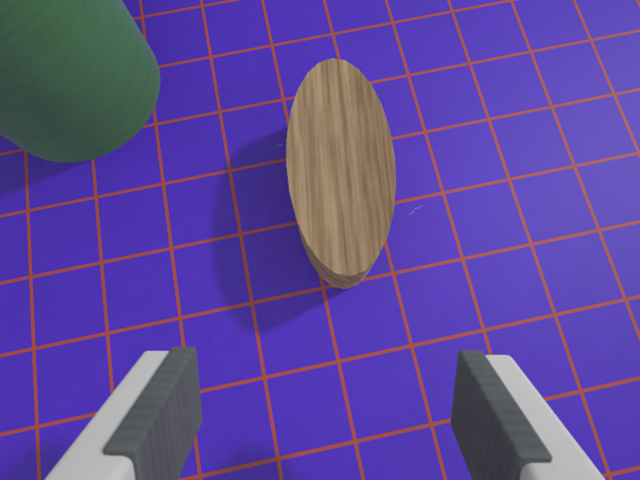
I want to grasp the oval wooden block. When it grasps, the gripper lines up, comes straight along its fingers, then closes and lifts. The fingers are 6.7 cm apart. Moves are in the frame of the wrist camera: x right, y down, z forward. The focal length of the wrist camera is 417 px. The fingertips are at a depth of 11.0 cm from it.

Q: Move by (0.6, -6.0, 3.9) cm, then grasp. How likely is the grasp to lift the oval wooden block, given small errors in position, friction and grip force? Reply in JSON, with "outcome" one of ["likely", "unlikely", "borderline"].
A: {"outcome": "borderline"}

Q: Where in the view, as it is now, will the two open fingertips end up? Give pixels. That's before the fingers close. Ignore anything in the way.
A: (248, 179) and (435, 180)

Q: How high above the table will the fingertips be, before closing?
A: 4.0 cm
